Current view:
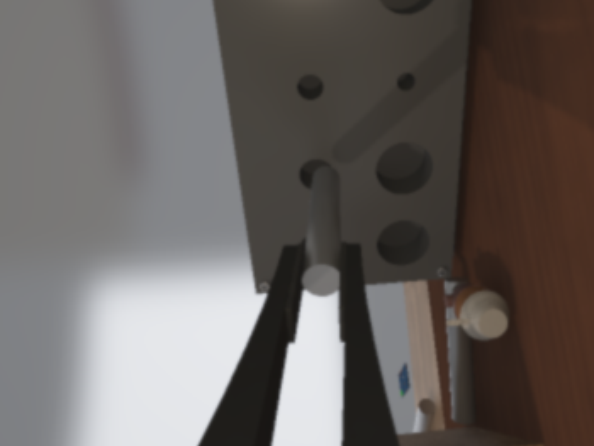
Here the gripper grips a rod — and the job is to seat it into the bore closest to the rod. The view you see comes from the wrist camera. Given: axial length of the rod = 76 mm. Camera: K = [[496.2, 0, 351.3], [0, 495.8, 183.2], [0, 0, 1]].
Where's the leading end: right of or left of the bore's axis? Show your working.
Leading end at [326, 178], bore at [316, 174]
Gap along the axis ≈ 11.3 mm
Pushed straight in, it lands at [325, 168]
Its miss has a component of 9.2 px right
Scale that way ≈ 2.1 px/mm
Offset = 9.2 / 2.1 = 4.4 mm
=> Right

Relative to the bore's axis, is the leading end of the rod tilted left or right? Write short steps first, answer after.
Leading end at [326, 178]
50 mm back along its center line: [323, 237]
If it were straight, that would be at [332, 237]
The difference has a component of 8.3 px left
At about 2.74 px/mm, that's 8.3 / 2.74 = 3.0 mm
Its back end leans asin(3.0 / 50) = 3° that way, so its leading end points right
=> Right

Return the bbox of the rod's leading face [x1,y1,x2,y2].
[312, 166, 339, 191]

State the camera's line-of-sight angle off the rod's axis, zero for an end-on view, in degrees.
25°

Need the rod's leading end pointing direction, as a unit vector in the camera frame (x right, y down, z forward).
[-0.03, -0.44, 0.90]
